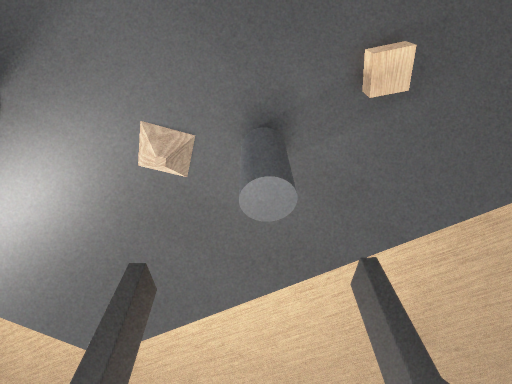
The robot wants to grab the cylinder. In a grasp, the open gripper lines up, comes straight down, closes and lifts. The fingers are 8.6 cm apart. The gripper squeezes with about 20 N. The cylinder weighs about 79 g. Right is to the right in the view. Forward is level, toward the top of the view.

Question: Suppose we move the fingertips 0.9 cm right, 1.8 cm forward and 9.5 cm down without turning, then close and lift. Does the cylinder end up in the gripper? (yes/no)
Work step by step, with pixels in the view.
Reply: Open fingertips: (200, 136) and (329, 134)
Their height above the table: 4.5 cm
Way in: clear.
Between the pads: nothing. They close 0.5 cm to the side of it.
Answer: no

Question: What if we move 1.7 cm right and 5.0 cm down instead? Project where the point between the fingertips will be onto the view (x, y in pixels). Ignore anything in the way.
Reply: (281, 199)

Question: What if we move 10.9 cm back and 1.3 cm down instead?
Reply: (254, 349)

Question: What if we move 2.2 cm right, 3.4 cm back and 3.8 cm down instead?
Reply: (288, 253)

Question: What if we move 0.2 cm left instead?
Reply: (249, 273)

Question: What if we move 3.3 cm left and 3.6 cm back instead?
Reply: (188, 318)

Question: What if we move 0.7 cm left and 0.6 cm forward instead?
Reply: (236, 265)

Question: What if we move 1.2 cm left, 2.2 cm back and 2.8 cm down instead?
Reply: (232, 254)

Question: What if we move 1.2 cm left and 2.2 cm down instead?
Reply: (227, 235)
